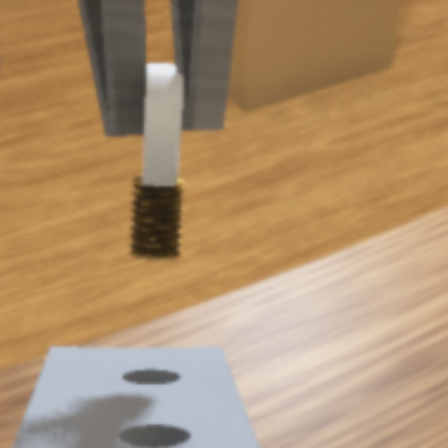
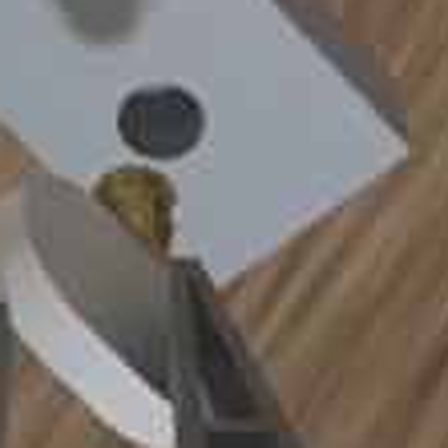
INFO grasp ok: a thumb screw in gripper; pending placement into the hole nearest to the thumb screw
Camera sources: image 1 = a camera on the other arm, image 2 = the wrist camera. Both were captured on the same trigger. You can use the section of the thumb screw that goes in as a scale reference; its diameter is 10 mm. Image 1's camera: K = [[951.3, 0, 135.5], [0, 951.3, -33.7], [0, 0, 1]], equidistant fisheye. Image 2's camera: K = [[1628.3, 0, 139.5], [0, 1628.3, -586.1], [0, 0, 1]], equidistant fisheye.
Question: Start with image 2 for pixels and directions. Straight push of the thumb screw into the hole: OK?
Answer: No. Swing the thumb screw's rear end 4° right, pivoting on its tip. Shift the thumb screw 2.2 mm right and 1.4 mm to the far side. Then guide it straight in.
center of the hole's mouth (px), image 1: [151, 376]
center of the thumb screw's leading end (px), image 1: [155, 256]
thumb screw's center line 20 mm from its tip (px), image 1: [159, 149]
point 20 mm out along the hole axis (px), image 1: [151, 275]
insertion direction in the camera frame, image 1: [0.00, 0.99, -0.16]
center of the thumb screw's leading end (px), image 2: [135, 200]
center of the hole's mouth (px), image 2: [161, 122]
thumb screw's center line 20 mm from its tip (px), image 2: [113, 289]
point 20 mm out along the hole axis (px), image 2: [155, 195]
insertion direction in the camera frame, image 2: [0.04, -0.01, 1.00]
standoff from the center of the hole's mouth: 24.1 mm
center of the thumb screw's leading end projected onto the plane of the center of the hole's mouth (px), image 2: [143, 111]
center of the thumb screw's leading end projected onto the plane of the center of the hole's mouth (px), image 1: [154, 380]
